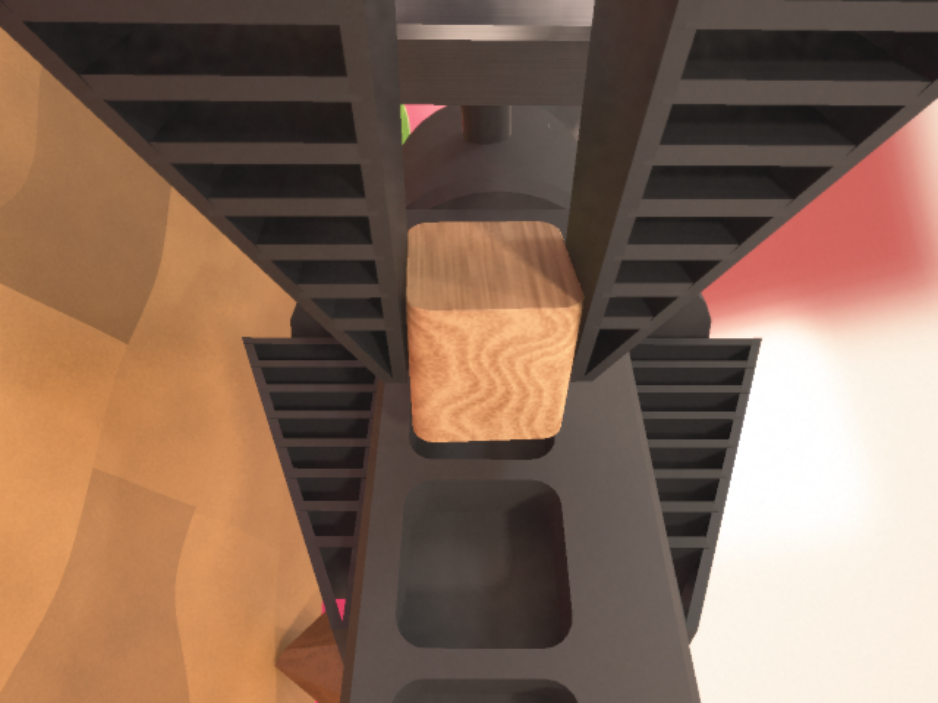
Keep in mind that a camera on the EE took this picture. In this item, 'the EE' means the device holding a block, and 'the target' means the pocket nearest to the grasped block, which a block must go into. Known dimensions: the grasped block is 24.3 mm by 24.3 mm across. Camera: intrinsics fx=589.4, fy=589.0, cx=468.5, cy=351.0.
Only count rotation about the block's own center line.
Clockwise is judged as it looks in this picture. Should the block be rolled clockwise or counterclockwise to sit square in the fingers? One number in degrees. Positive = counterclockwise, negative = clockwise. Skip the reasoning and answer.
-2
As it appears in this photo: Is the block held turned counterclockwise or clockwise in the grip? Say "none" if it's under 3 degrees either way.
none
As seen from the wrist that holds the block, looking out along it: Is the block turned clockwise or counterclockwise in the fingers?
Counterclockwise
